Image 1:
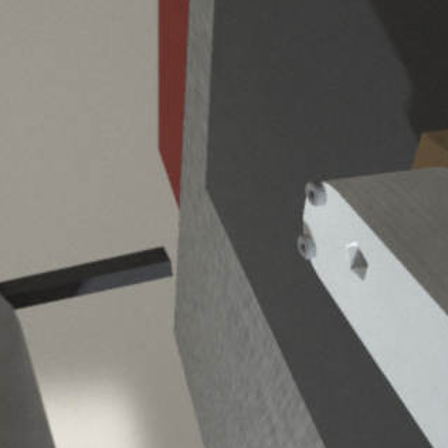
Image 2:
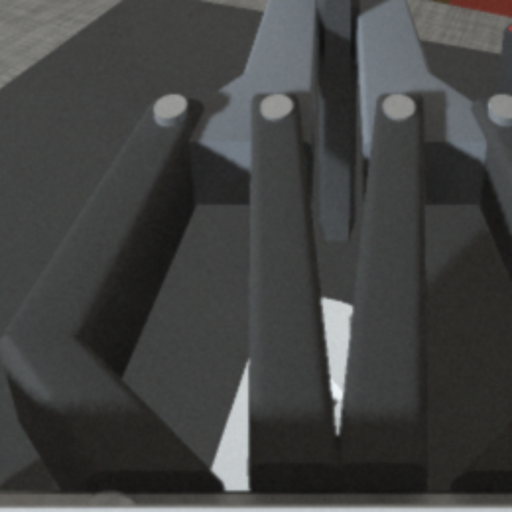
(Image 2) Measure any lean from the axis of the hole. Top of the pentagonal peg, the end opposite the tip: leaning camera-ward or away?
Camera-ward
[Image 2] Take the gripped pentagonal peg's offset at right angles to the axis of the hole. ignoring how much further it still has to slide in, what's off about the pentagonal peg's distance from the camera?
it's too far
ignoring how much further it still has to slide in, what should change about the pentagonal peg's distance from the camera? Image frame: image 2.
make it closer
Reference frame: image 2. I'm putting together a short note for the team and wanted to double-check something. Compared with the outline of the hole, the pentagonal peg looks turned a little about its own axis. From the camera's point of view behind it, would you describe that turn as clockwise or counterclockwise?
Counterclockwise
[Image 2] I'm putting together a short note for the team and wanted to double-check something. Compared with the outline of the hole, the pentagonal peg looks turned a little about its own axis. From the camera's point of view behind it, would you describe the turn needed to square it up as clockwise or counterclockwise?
Clockwise
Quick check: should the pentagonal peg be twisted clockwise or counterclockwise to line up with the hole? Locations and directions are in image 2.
clockwise
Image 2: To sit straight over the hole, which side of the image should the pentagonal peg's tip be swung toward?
Left
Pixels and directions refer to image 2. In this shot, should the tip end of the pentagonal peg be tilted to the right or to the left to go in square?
It should be tilted to the left.
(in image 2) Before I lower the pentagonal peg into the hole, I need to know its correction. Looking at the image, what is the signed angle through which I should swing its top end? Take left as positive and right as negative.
-2°
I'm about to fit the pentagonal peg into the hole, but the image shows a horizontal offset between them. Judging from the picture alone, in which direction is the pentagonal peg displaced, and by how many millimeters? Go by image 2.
Right, 1.8 mm.
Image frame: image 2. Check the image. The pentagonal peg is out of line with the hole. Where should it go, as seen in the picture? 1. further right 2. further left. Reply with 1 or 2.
2
